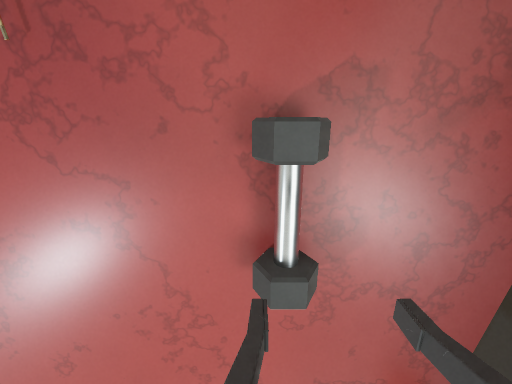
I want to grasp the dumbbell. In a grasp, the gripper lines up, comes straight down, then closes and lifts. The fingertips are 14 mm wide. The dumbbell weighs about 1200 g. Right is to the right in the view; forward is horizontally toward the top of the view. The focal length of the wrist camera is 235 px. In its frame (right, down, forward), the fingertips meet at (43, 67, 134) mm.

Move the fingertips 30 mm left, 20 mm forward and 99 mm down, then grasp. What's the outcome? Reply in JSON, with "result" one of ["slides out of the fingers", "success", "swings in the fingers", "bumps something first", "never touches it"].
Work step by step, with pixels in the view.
Open fingertips: (230, 212) and (307, 212)
Their height above the table: 22 mm
Way in: clear.
The fingers overlap it by 18 mm from their tips.
Width at the pads: 23 mm
Once gripped, the pads press on it head-on.
Weight: about 1200 g
Center of mass: (287, 213), 2 mm horizontally from the middle of where it's gripped
The pads can hold that.
Answer: {"result": "success"}
